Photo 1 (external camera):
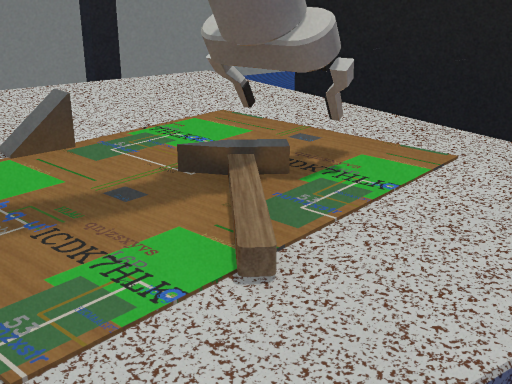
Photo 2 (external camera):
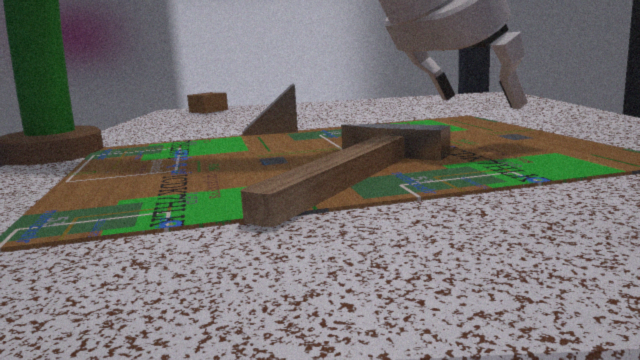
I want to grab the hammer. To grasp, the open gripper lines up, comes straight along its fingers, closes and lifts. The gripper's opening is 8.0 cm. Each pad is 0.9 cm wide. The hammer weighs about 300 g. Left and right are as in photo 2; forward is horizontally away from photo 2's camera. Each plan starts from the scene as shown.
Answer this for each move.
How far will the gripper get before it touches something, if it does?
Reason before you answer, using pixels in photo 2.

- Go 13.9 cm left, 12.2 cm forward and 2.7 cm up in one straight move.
Path of the gripper's tip: (480, 101) to (310, 70)
Height above the table: 3.5 cm to 6.2 cm
Nothing is in the way.
Answer: All the way

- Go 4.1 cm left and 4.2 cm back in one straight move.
Path of the gripper's tip: (480, 101) to (442, 109)
Height above the table: 3.5 cm to 3.5 cm
Nothing is in the way.
Answer: All the way
